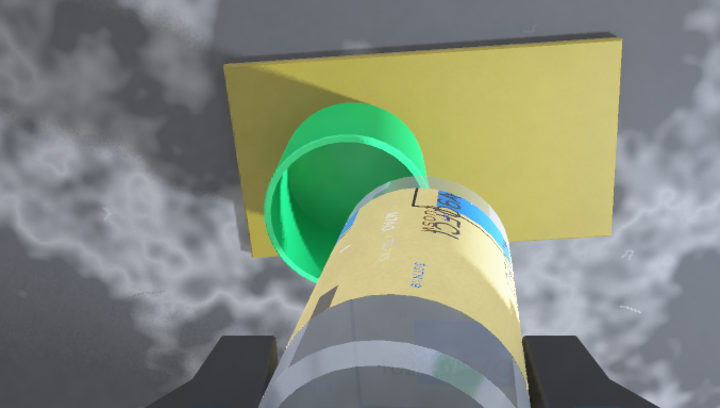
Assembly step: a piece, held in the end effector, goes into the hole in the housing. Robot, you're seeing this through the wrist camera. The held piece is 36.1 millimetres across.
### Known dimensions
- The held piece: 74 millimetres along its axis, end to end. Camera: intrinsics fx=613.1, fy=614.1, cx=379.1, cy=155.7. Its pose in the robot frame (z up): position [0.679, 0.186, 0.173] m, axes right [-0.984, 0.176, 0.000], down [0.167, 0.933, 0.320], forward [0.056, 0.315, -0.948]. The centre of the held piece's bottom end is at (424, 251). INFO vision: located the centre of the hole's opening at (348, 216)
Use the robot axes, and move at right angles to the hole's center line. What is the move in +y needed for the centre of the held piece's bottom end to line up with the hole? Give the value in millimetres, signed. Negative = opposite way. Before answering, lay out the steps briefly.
Move right ≈ -17.4 mm, along [-0.99, 0.16, 0.00]
Move away from the camera ≈ -0.7 mm, along [0.16, 0.99, 0.00]
y: -17.4 × 0.16 + -0.7 × 0.99 = -3.5 mm
Answer: -3.5
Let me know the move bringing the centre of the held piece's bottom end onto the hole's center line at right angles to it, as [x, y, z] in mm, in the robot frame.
[17.1, -3.4, 0.0]
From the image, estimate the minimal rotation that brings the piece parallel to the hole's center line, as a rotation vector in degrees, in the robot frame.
[-2, -8, 0]
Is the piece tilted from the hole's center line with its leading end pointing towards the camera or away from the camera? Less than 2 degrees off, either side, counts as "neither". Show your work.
If it were straight, the piece would be seen about 28° from end-on
It's seen about 27° from end-on
Its tail end leans 28 - 27 = 1° towards the camera, so its leading end points away from the camera
Answer: neither
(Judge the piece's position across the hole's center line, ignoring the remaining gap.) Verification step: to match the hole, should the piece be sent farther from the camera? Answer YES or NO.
NO
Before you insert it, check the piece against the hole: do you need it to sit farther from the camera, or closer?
Closer
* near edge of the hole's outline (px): (345, 142)
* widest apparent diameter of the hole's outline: 155 px
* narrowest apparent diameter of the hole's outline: 142 px
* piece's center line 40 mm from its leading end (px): (406, 365)
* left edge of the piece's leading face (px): (352, 247)
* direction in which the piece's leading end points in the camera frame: [0.14, -0.30, 0.94]
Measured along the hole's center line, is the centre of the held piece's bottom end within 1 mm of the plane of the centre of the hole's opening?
no
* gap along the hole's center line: 17.6 mm
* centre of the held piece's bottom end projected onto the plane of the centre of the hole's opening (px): (419, 217)
